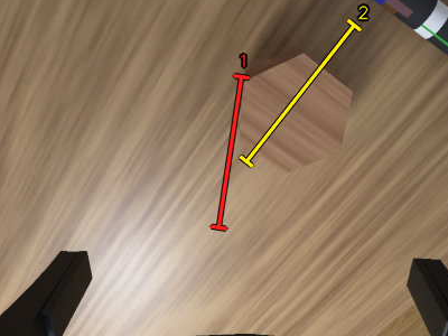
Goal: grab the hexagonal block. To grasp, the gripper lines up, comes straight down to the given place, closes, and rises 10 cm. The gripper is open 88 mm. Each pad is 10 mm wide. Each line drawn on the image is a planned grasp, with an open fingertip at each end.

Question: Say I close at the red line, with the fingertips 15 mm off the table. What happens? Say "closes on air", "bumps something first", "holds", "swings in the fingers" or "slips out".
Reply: bumps something first
